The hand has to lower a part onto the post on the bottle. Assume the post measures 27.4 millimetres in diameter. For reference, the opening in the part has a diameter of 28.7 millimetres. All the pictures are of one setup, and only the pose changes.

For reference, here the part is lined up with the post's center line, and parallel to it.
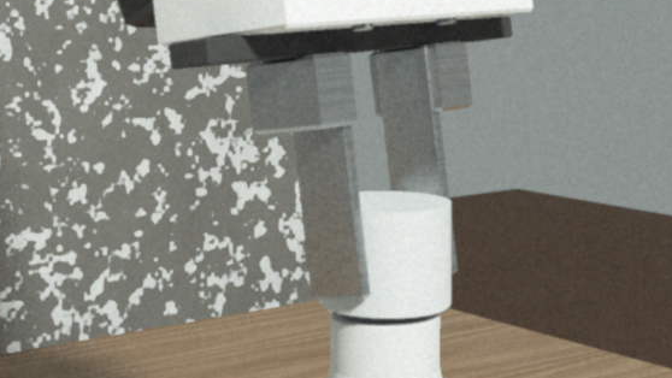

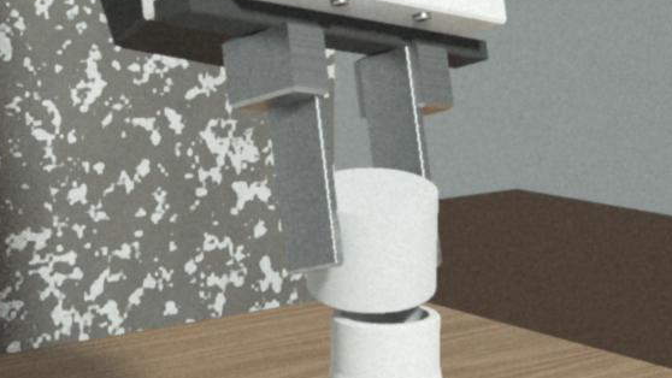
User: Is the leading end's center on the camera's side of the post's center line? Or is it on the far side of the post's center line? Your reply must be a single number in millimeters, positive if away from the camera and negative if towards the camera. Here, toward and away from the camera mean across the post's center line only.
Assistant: 6

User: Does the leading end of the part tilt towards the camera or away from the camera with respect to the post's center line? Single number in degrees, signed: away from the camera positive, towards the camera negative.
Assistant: 11.9

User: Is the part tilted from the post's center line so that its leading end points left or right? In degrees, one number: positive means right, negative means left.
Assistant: -0.6
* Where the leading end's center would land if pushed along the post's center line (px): (370, 308)
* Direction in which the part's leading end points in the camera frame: [0.01, 0.96, 0.28]
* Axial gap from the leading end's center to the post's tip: 6 mm

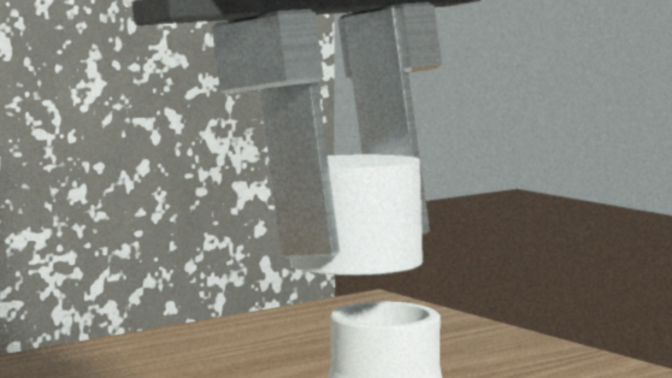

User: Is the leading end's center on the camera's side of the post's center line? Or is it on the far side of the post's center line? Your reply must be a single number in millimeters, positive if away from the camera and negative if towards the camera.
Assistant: -1

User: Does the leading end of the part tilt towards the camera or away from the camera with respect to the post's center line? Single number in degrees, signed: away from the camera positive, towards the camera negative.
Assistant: -2.4

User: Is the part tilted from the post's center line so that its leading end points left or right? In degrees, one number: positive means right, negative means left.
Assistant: 1.4
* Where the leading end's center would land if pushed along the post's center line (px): (356, 313)
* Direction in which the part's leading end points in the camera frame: [0.03, 1.00, 0.04]
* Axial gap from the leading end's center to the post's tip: 13 mm

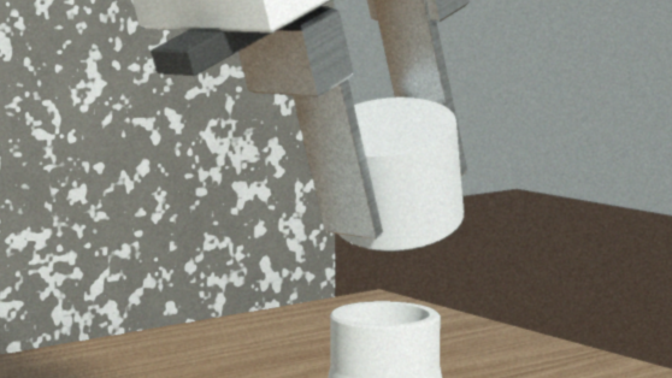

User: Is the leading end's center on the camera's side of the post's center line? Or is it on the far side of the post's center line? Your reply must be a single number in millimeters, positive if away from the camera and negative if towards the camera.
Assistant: 5

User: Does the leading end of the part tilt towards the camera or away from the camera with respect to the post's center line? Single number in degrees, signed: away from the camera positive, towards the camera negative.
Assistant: 19.0

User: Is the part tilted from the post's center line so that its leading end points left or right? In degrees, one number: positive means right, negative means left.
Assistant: 5.1
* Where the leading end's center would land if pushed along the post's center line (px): (398, 309)
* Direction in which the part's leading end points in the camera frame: [0.12, 0.91, 0.39]
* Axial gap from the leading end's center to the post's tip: 23 mm

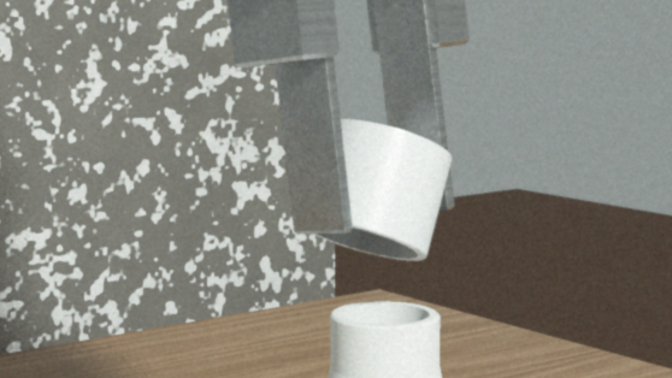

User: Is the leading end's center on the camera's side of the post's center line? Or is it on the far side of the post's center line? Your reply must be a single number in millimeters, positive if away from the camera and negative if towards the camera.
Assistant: -5

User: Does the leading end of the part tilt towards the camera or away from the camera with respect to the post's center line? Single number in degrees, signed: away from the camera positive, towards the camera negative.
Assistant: -21.2

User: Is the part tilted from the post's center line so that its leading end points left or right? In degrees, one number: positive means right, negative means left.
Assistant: -15.0
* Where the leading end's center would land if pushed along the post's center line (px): (361, 317)
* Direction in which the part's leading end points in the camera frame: [-0.28, 0.93, -0.25]
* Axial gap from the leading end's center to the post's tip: 19 mm

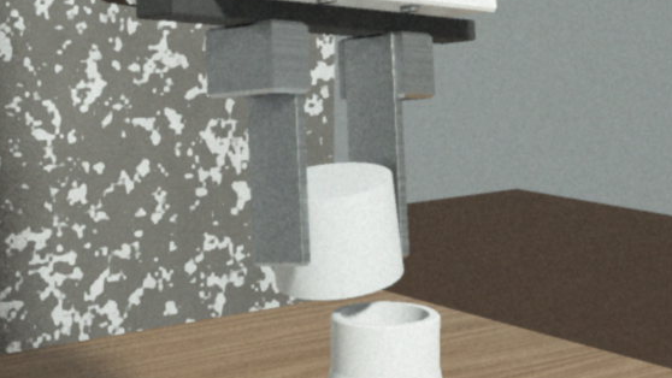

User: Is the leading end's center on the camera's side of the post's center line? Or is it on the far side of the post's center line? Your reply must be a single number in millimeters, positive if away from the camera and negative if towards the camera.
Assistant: 8

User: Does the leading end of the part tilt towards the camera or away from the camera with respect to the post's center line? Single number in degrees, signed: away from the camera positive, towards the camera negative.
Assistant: 7.1

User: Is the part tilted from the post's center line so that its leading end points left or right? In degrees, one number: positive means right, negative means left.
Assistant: 6.8
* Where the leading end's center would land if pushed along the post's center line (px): (339, 305)
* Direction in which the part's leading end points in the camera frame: [0.13, 0.97, 0.19]
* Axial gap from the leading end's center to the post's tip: 7 mm
